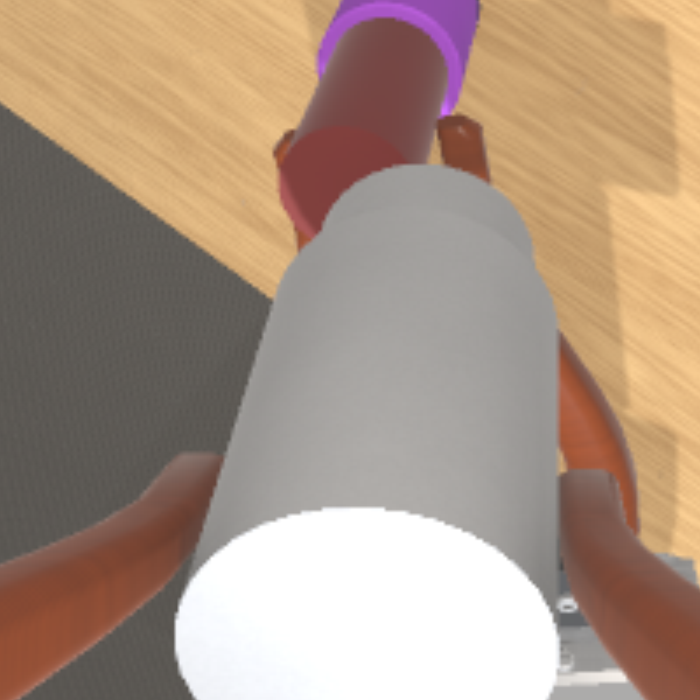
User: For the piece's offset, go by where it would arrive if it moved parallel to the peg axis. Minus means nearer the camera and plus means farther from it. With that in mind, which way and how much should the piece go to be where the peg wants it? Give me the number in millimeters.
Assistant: -1 mm
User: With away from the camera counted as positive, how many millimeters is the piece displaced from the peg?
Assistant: 1 mm
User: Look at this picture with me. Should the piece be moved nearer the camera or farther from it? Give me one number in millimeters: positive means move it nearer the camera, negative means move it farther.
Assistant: +1 mm
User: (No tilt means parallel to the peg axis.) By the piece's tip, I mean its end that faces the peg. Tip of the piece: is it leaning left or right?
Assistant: Left.
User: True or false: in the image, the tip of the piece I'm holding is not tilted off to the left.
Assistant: False
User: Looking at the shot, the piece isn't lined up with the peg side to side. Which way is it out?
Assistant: Right
